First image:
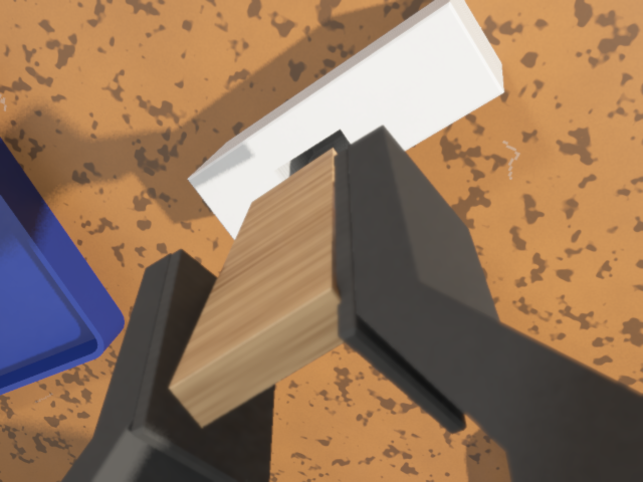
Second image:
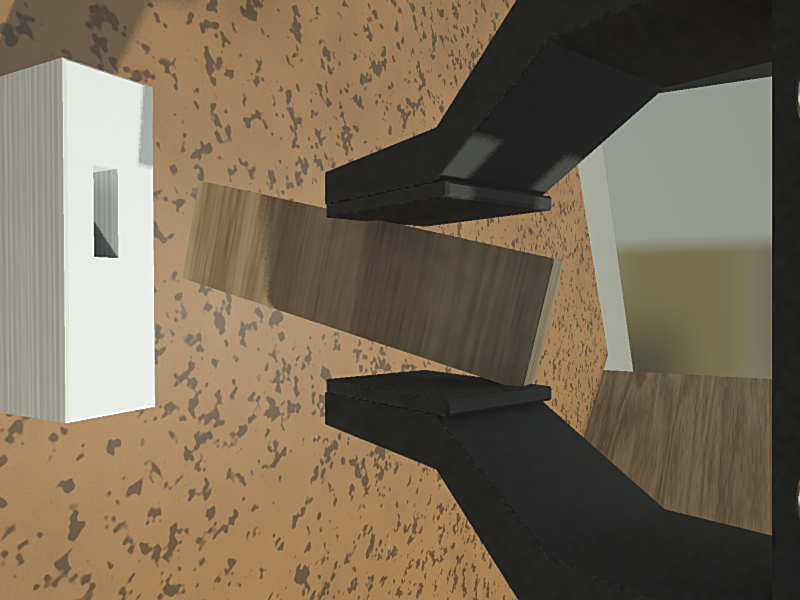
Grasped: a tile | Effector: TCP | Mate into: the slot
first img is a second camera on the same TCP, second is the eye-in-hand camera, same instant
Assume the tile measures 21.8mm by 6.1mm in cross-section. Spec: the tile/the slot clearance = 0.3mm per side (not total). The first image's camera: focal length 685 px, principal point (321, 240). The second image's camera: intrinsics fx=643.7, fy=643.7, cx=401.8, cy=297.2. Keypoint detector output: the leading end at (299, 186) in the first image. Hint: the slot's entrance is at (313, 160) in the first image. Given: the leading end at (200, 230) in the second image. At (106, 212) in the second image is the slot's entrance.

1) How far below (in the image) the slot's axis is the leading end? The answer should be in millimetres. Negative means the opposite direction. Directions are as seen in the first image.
-5
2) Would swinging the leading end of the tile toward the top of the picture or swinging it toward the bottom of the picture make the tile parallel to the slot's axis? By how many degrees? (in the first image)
Up, 8.2°
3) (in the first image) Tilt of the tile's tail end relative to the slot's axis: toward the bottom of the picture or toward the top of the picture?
Up
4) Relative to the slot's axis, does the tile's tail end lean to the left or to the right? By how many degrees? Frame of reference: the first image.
Right, 11.1°
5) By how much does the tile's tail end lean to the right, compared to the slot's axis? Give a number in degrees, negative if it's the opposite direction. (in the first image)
11.1
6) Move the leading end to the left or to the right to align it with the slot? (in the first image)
Left
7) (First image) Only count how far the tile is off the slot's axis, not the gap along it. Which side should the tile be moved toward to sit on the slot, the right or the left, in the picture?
left
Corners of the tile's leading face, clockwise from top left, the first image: (251, 201), (332, 147), (348, 170), (267, 223)
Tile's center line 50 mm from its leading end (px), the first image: (283, 264)
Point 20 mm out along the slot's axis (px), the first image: (294, 188)
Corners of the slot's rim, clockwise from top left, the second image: (93, 164), (117, 168), (118, 258), (93, 257)
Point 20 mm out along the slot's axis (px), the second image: (161, 206)
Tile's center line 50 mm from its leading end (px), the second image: (387, 281)
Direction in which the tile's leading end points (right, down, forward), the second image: [-0.84, -0.24, 0.48]
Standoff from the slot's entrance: 31 mm
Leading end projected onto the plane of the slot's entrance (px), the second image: (112, 237)
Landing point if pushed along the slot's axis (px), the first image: (327, 143)
